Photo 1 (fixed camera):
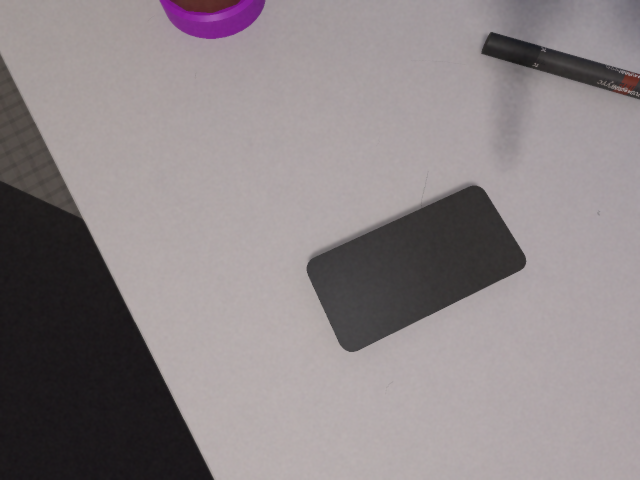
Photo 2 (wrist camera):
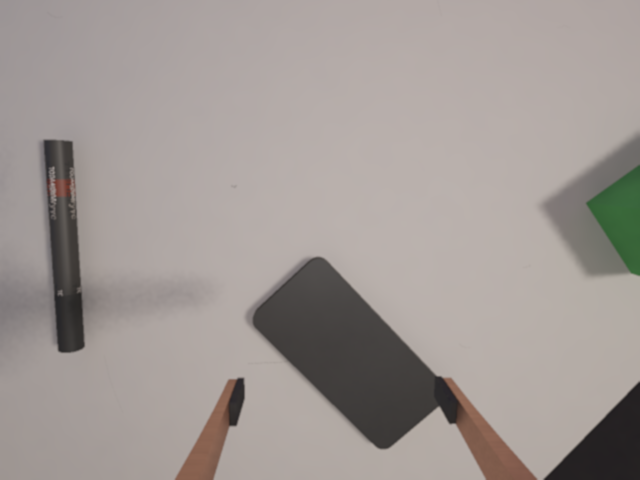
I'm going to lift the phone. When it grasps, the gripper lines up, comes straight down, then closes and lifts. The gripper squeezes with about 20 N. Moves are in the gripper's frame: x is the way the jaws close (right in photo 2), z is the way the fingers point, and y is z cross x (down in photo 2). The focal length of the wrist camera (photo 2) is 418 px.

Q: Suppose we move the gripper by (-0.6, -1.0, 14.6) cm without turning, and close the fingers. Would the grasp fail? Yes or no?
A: Yes

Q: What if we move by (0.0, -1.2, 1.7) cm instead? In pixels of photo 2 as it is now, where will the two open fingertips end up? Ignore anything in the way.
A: (251, 334) and (422, 333)

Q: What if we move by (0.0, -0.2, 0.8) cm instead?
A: (248, 372) and (427, 370)

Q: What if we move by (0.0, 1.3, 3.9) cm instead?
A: (259, 370) and (406, 369)

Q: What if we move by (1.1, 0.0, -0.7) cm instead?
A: (274, 398) and (472, 396)

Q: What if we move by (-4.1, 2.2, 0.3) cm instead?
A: (132, 441) and (314, 439)

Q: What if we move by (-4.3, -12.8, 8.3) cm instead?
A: (176, 58) and (309, 59)

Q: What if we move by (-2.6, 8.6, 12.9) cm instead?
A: (238, 410) and (334, 409)
